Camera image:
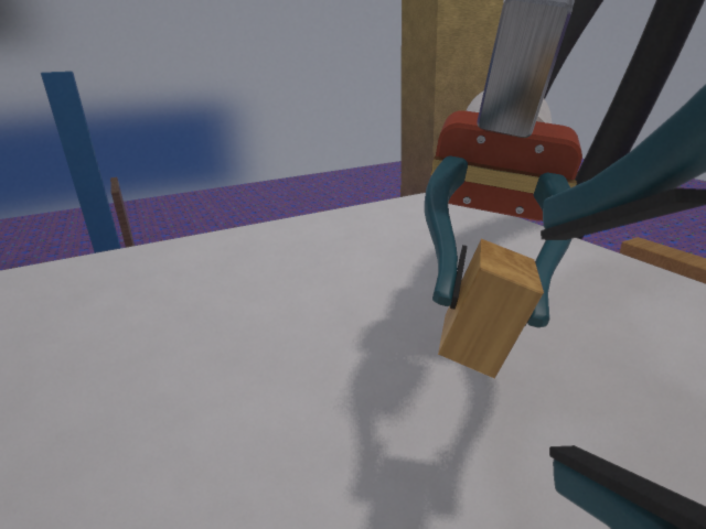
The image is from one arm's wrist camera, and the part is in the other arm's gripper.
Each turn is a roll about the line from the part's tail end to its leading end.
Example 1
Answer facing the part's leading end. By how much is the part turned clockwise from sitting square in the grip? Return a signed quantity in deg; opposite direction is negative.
11
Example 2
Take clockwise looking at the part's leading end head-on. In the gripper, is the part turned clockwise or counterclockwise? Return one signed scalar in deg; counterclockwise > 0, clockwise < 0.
-11
